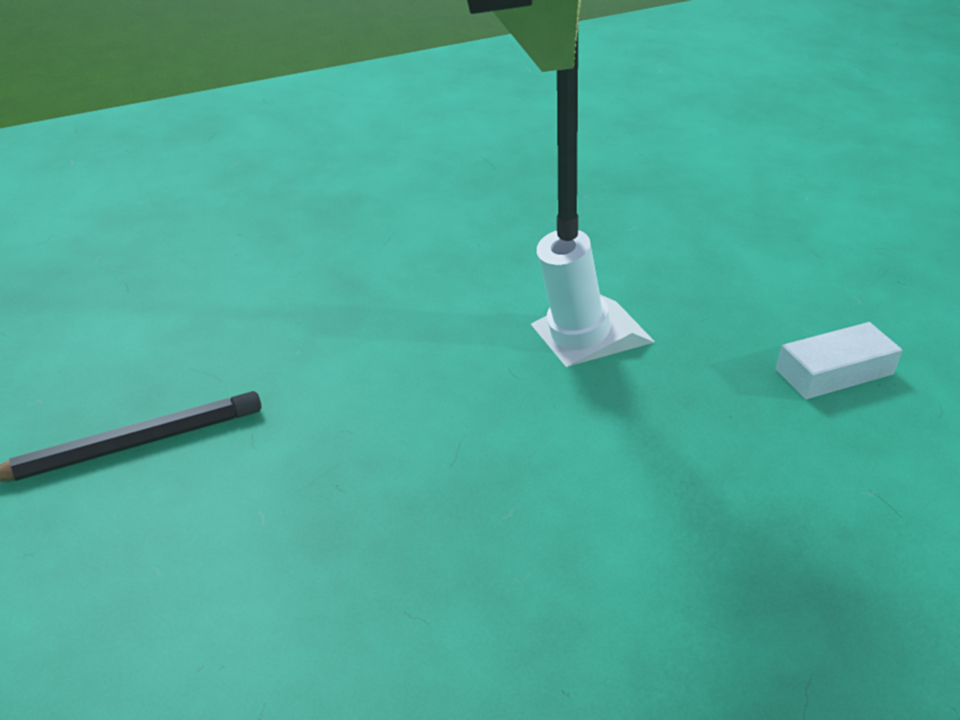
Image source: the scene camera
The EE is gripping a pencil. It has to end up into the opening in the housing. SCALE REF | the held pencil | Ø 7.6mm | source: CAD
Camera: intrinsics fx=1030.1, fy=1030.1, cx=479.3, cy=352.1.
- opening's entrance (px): (563, 246)
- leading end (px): (567, 236)
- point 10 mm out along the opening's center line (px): (558, 224)
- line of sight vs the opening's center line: 50.6 deg
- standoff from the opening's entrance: 3 mm
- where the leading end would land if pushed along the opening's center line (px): (568, 242)
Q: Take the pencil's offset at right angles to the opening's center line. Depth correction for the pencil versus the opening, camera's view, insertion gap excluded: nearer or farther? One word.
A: nearer
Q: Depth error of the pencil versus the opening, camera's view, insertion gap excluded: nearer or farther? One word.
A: farther
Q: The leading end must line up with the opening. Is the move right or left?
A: left
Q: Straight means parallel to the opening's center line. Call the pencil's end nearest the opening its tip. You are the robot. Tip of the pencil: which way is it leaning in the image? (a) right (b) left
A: b
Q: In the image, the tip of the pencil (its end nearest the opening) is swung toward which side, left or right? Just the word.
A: left
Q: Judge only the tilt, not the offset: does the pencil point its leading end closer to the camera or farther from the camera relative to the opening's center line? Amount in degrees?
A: 1.7 deg farther
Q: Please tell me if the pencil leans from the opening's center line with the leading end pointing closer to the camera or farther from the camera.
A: farther
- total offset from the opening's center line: 3 mm
